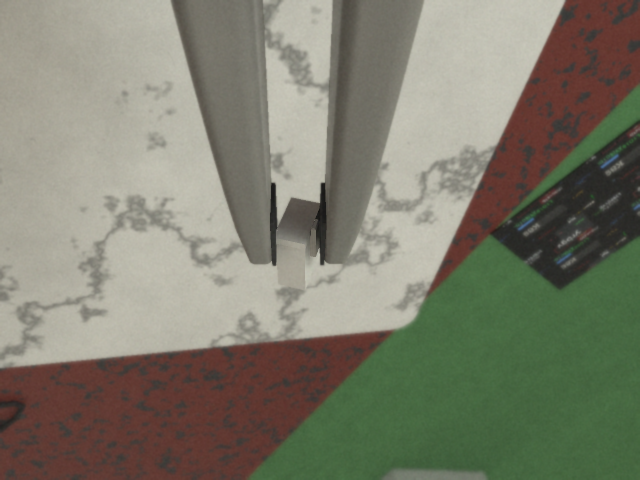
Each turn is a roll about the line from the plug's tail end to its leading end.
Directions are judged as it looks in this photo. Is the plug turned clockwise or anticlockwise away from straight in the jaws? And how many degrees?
clockwise, 17.2°
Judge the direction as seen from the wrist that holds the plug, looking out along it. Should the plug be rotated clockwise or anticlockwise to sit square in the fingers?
anticlockwise
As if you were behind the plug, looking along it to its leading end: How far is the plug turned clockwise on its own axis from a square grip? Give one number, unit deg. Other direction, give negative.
17.2
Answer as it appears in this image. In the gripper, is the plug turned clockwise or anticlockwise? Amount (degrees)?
clockwise, 17.2°
